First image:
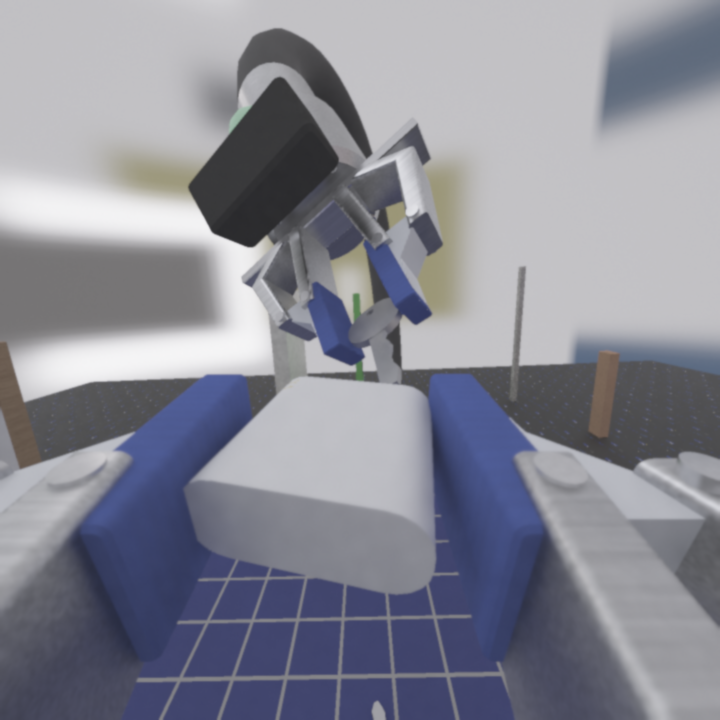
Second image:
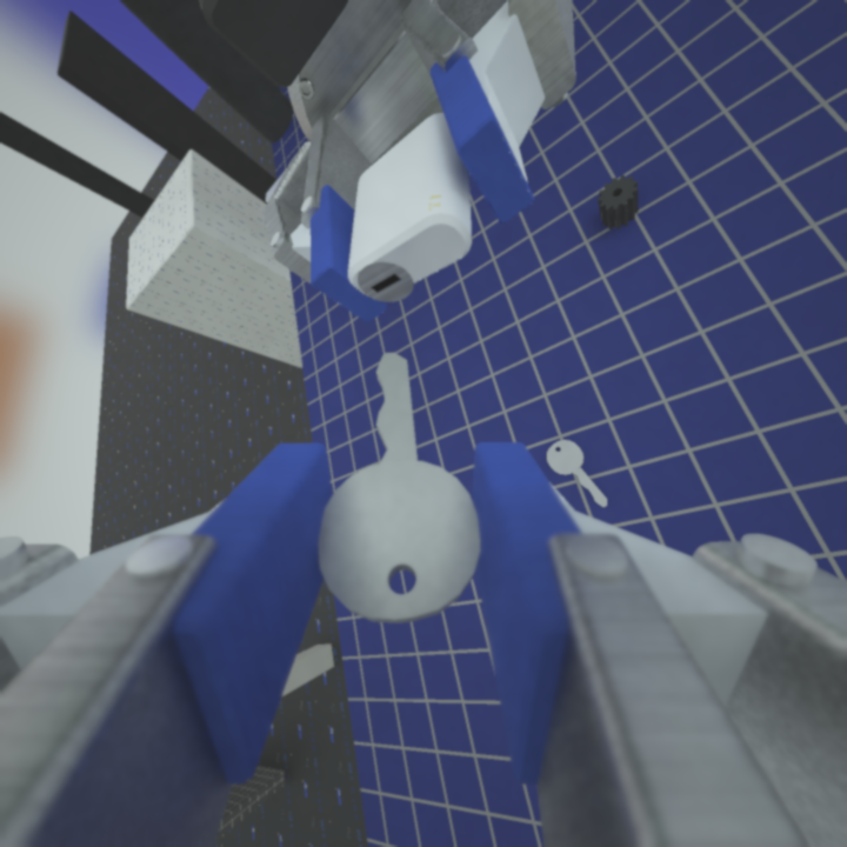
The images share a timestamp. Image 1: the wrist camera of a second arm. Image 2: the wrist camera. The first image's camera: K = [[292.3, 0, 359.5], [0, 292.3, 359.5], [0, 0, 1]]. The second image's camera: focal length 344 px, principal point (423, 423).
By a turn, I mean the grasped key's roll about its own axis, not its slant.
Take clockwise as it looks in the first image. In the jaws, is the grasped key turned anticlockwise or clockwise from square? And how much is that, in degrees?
1° clockwise
